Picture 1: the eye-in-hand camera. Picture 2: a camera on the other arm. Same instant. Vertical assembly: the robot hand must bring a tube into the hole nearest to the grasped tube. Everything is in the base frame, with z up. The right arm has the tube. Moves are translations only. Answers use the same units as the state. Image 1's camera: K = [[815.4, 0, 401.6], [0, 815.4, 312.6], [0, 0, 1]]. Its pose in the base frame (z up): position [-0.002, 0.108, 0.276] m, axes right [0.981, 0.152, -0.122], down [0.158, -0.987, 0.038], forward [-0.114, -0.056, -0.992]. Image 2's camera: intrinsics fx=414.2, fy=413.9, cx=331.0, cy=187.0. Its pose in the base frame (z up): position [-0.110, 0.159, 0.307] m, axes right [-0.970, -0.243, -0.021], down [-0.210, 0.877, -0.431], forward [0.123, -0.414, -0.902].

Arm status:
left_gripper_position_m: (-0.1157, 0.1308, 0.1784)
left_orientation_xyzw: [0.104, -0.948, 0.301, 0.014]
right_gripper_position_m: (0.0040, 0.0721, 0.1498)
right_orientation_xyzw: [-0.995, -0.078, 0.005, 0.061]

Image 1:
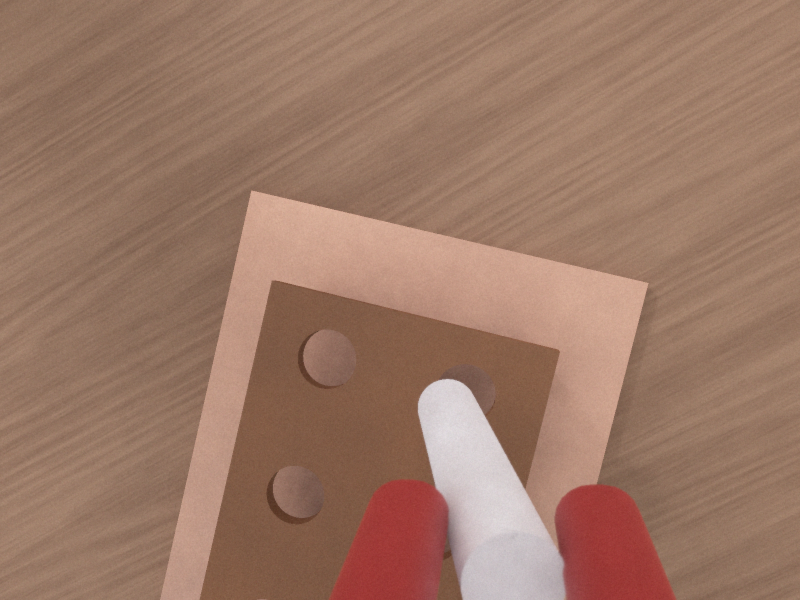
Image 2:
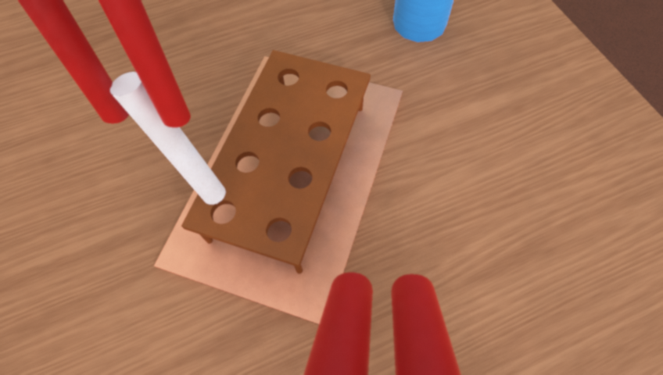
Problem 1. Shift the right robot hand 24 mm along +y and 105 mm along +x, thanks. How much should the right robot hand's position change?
(0.1050, 0.0240, 0.0000)

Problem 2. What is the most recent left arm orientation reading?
[0.104, -0.948, 0.301, 0.014]
